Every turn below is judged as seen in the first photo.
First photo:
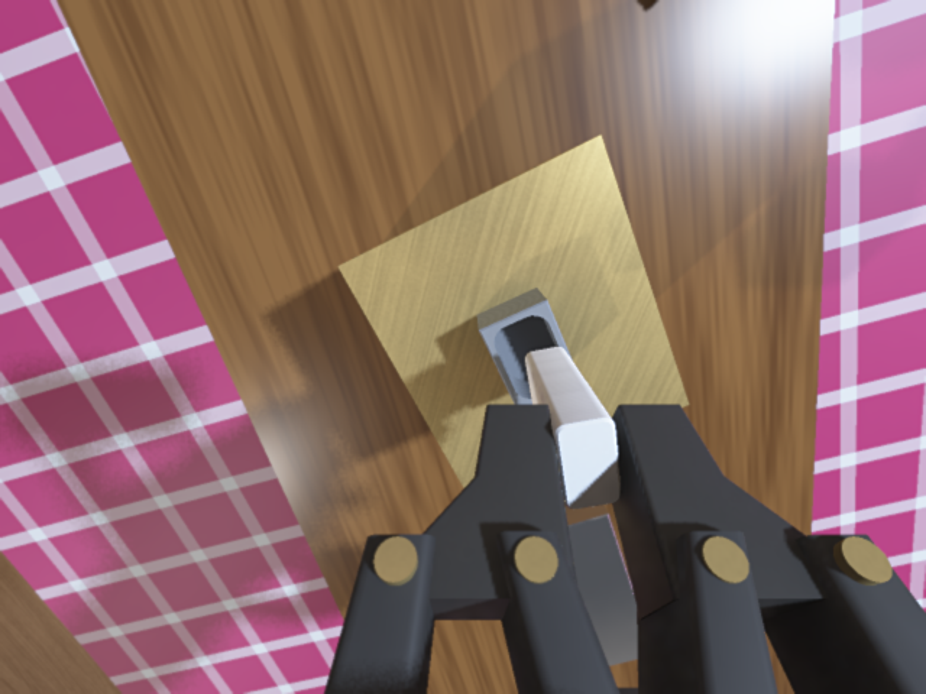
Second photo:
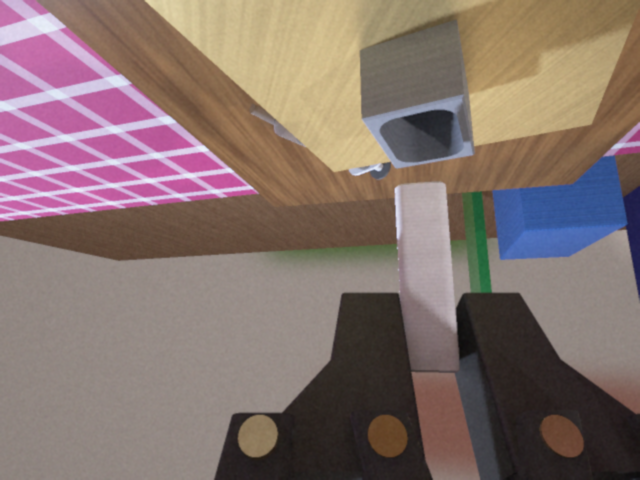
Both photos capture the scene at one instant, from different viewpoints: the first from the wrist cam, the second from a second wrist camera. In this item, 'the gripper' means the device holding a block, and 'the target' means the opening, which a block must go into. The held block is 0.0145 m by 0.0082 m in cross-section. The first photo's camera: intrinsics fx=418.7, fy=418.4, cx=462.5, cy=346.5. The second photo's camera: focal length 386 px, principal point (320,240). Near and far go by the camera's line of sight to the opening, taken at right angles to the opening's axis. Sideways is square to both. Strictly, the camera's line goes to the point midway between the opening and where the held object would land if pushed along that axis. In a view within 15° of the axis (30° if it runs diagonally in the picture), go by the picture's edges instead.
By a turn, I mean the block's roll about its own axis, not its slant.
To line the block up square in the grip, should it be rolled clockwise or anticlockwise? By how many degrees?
12 deg clockwise
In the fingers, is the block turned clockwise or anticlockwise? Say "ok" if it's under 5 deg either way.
Anticlockwise
